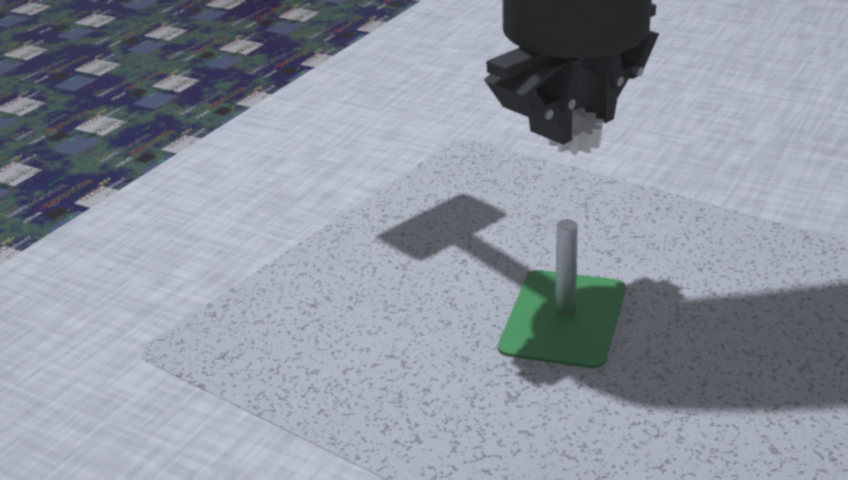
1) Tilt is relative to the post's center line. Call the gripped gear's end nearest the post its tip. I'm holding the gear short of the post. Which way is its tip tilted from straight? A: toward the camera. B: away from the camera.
B
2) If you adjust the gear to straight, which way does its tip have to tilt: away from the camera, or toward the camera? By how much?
Toward the camera, 6.3 degrees
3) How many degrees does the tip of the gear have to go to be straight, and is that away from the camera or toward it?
6.3°, toward the camera
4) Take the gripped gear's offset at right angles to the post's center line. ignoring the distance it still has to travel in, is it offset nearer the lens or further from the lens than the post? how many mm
further from the lens, 2.5 mm
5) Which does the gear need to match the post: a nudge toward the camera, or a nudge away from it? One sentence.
It needs a nudge toward the camera.
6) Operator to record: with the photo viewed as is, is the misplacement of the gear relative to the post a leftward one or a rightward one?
Rightward
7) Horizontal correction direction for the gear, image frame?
left
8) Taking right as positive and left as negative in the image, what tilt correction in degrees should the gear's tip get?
3.7°
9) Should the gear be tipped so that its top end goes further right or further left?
left
